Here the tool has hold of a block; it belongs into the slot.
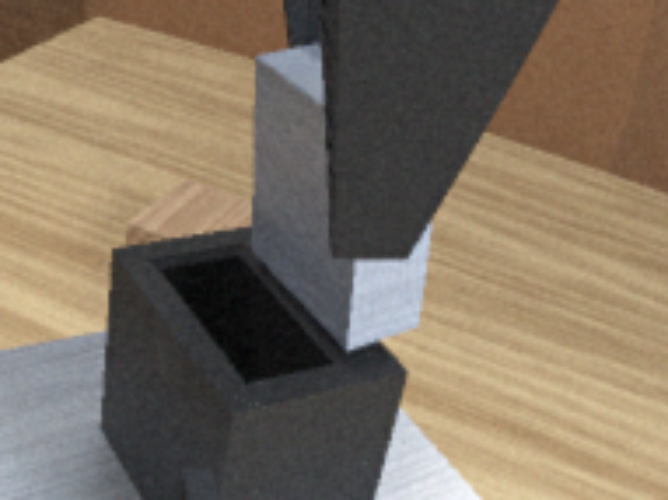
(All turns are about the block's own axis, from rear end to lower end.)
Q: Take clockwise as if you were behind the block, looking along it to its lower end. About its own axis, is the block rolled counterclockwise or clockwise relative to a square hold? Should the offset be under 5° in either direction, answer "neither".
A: Counterclockwise

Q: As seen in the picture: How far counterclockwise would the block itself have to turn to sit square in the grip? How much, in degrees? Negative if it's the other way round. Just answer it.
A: -22.6

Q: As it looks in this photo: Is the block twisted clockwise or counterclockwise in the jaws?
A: Counterclockwise
